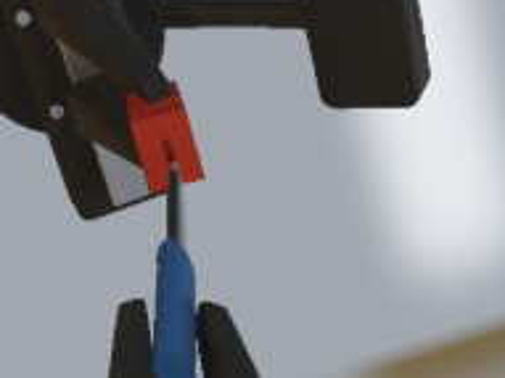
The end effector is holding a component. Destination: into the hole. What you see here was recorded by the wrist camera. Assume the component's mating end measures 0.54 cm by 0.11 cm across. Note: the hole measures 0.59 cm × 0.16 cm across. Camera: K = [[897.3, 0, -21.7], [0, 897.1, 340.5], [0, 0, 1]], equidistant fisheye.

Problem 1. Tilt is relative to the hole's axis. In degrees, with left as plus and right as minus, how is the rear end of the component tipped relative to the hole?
+6°

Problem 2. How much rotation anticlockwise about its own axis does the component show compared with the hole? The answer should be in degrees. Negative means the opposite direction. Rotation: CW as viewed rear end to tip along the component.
0

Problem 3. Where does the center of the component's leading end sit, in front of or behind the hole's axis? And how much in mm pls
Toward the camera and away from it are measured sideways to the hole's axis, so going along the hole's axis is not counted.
behind, 0.7 mm

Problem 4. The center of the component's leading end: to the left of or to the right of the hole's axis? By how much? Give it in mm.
right, 0.6 mm

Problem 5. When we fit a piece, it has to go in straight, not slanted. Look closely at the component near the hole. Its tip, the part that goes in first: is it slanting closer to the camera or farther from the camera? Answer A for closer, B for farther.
A

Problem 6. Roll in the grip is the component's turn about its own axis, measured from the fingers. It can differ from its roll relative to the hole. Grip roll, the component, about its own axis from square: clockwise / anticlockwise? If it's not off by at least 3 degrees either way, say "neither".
anticlockwise
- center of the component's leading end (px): [176, 173]
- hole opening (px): [168, 151]
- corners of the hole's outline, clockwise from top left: [161, 140], [168, 138], [175, 163], [168, 165]
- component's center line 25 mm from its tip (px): [176, 237]
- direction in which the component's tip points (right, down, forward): [0.19, -0.61, 0.77]
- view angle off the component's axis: 27 degrees
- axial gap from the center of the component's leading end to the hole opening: 11.2 mm
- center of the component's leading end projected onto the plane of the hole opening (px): [172, 154]
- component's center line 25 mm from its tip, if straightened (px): [189, 225]
